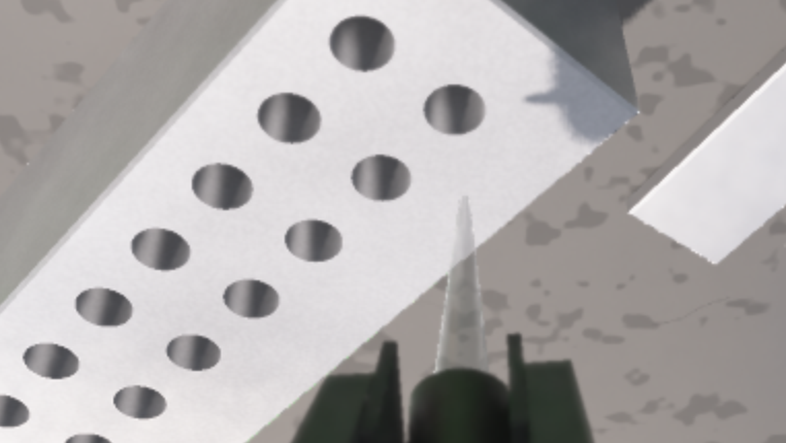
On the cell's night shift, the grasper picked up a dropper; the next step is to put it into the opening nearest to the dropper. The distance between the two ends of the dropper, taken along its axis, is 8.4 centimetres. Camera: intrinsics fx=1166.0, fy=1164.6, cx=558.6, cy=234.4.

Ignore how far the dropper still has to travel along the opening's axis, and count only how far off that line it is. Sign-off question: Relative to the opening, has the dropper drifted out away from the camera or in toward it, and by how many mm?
In toward the camera, 1 mm

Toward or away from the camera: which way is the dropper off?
Toward the camera

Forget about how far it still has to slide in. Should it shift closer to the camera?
No

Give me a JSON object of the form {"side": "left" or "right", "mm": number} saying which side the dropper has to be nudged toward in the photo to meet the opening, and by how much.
{"side": "left", "mm": 1}
